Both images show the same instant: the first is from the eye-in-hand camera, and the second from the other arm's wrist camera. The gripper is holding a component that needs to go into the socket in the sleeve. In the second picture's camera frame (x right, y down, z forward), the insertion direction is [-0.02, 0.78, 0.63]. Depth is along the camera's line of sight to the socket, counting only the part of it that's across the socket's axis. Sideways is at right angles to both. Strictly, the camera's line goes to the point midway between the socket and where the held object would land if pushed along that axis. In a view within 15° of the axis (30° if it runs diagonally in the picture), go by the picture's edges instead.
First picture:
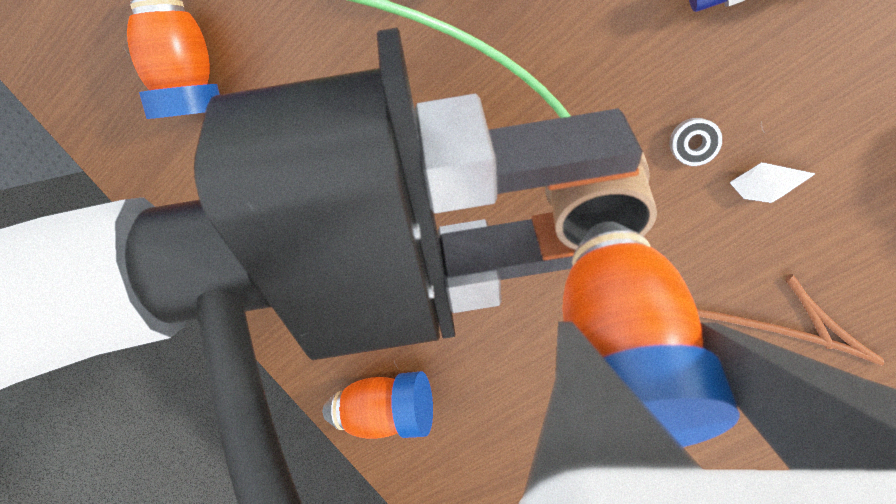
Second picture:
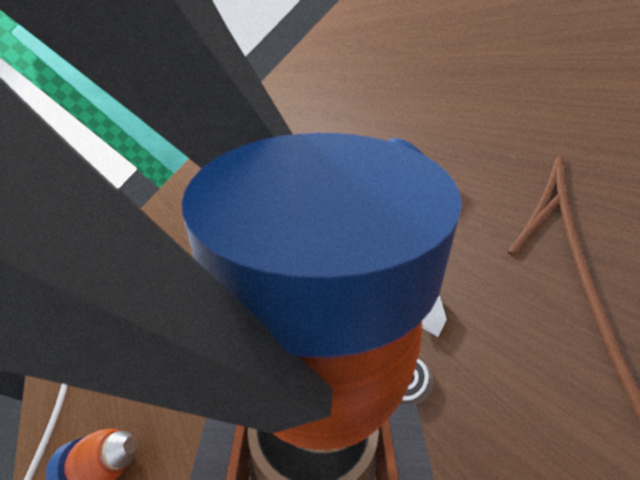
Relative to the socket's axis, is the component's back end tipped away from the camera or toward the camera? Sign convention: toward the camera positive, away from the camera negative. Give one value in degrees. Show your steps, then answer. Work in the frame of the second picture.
Leading end at x=323, y=419
50 mm back along its center line: x=321, y=267
If it were straight, that would be at x=329, y=272
The difference has a component of 4.3 px away from the camera
At about 4.08 px/mm, that's 4.3 / 4.08 = 1.1 mm
Its back end leans asin(1.1 / 50) = 1° that way, so its leading end points toward the camera
Answer: -1
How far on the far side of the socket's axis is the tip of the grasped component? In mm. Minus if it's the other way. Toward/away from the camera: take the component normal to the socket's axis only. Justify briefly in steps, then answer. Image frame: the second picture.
The second picture: leading end at x=323, y=419, socket at x=313, y=422
The first picture: leading end at x=604, y=233, socket at x=605, y=223
Let g be the gap along the axis, d the offset away from the second picture's camera, and s the offset to the right in the second picture
s ≈ 2.4 mm
In the second picture it looks 0.6 mm out along the axis: 0.44 g + 0.9 d - 0.02 s = 0.6
In the first picture it looks 3.2 mm out along the axis: 0.79 g + 0.18 d + 0.59 s = 3.2
Solving: g = 2.4 mm, d = -0.4 mm
Answer: -0.4
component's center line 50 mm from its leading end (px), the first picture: x=642, y=371
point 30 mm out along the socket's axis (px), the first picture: x=623, y=300
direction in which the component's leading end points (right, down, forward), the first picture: [-0.02, -0.79, 0.62]
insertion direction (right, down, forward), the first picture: [0.00, -0.80, 0.59]
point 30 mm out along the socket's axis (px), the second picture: x=314, y=350
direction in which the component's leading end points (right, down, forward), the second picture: [0.01, 0.79, 0.61]
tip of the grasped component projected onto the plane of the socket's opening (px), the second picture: x=322, y=424
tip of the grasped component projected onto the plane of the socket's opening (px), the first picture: x=603, y=227
